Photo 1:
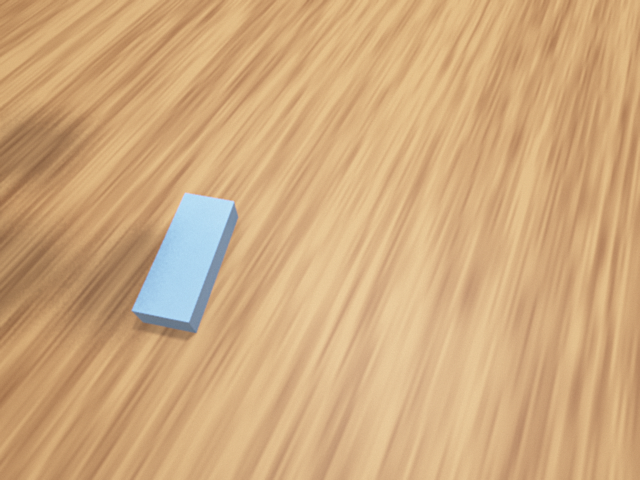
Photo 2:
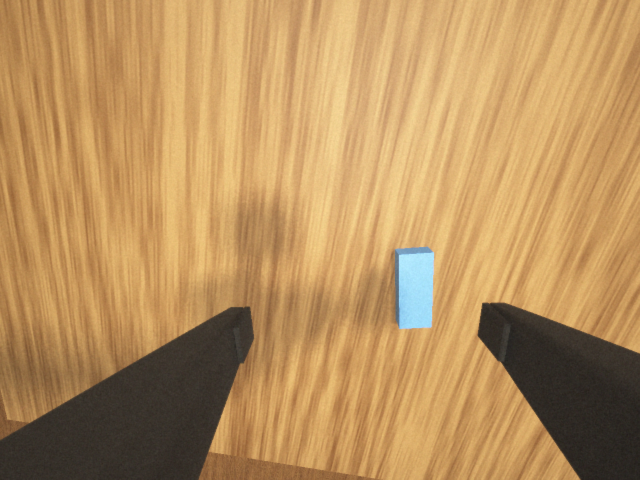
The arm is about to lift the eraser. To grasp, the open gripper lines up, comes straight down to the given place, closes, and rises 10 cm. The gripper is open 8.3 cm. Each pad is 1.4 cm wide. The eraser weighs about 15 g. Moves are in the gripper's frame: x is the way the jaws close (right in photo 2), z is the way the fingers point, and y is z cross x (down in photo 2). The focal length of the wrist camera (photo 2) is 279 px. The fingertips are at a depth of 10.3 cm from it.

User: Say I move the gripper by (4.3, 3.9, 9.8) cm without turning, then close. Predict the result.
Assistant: It's held firmly, and lifts cleanly.

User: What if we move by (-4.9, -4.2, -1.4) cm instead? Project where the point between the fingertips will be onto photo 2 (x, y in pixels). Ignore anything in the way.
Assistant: (198, 221)

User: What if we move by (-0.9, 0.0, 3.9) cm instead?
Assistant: (336, 276)

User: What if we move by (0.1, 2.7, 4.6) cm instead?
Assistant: (355, 315)
